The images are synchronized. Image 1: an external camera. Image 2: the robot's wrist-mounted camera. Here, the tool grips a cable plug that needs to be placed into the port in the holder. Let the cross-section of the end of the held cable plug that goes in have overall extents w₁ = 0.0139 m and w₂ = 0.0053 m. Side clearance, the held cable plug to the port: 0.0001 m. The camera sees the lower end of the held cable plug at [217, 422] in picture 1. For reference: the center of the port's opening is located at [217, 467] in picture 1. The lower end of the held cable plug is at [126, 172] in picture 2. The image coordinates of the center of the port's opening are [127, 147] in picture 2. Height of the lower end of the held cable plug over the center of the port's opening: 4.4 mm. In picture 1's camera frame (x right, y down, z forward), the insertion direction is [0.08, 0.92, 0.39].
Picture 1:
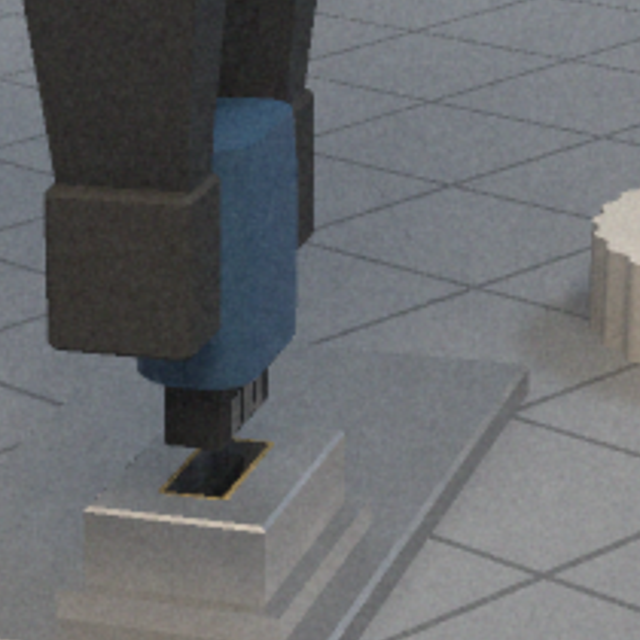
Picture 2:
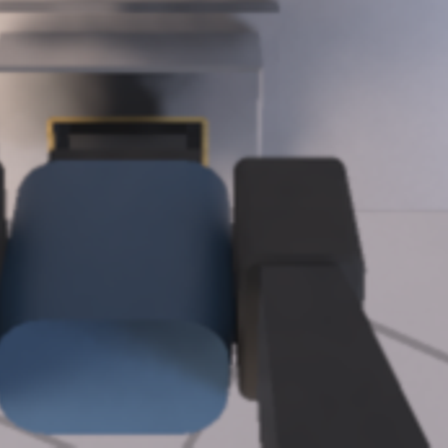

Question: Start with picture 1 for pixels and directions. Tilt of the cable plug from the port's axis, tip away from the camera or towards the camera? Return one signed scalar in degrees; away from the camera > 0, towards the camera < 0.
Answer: 0.2
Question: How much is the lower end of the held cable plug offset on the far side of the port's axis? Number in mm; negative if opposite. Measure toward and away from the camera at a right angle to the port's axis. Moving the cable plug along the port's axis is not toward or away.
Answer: 0.0
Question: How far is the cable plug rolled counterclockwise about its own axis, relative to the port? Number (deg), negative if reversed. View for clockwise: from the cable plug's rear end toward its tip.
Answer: 0.0
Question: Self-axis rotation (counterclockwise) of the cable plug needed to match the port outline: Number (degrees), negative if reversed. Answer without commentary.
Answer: 0.0
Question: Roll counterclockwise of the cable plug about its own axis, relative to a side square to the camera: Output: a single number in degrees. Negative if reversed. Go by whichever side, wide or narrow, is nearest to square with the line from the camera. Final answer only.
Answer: -17.8
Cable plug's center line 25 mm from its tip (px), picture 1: [216, 155]
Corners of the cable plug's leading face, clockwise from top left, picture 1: [213, 393], [268, 399], [221, 452], [164, 446]
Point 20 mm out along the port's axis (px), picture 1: [216, 257]
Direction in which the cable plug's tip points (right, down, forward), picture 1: [0.08, 0.92, 0.39]
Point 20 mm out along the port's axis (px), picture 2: [119, 275]
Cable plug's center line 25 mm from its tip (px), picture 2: [113, 352]
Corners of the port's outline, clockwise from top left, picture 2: [52, 121], [202, 121], [202, 172], [53, 172]
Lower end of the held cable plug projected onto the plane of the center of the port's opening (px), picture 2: [127, 147]
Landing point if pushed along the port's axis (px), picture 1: [217, 467]
